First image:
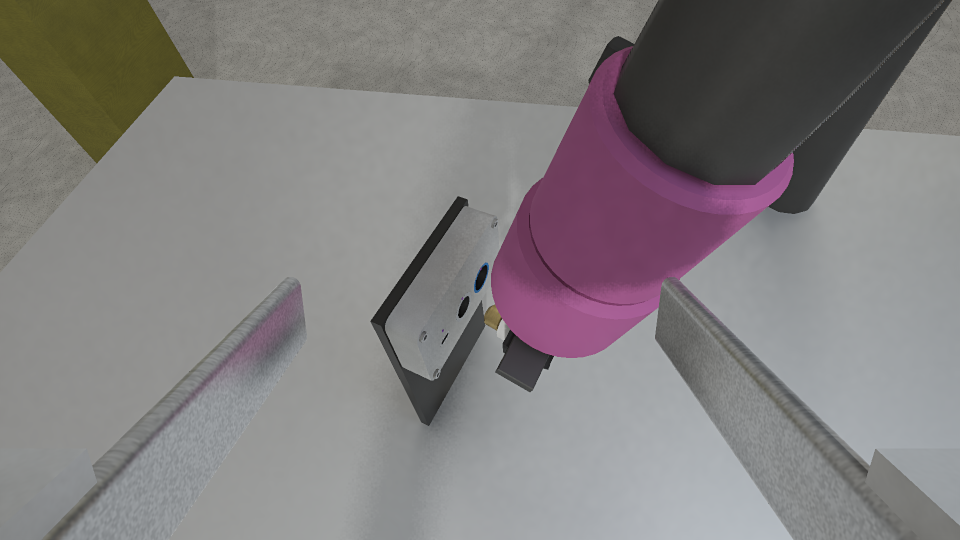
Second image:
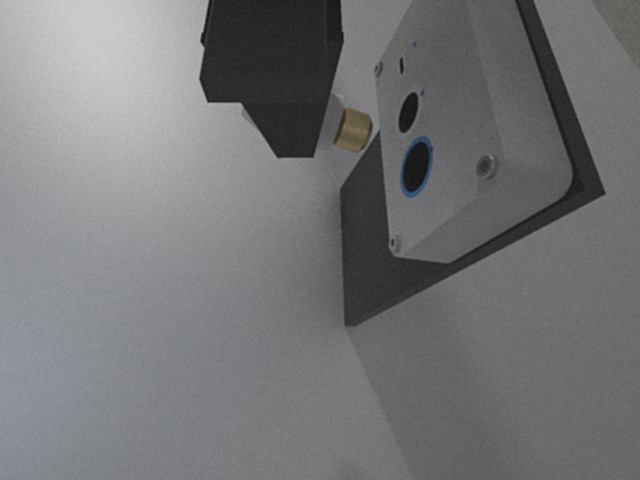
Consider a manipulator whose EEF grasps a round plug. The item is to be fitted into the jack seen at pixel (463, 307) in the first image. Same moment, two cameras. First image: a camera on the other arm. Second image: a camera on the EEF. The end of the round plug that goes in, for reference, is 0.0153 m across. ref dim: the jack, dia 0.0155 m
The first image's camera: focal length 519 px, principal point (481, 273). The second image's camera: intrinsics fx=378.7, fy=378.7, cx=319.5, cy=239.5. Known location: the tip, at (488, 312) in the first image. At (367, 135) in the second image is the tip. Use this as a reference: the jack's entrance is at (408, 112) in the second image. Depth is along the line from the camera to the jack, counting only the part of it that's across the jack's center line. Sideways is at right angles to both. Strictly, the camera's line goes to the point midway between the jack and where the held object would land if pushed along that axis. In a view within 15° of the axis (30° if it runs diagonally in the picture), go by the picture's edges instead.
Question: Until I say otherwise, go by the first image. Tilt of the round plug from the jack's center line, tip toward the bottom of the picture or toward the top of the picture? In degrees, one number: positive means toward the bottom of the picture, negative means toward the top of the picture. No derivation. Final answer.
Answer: -7
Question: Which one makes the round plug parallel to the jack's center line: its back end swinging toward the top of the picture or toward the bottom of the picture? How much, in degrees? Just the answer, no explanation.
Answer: 7° up
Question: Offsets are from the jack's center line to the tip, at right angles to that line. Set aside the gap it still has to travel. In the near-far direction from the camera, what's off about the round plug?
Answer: It's too far from the camera.
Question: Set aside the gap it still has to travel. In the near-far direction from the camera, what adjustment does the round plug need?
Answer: Move it nearer the camera.
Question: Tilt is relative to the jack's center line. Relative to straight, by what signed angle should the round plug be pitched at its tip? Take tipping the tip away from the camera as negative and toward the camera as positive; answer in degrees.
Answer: +3°
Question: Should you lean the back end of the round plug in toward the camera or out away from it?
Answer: away
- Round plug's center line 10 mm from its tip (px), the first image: (500, 319)
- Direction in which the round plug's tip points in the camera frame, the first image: [-0.82, -0.43, 0.37]
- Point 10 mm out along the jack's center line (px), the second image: (384, 107)
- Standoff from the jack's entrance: 14 mm
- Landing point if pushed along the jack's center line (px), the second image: (398, 142)
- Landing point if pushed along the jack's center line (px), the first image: (470, 305)
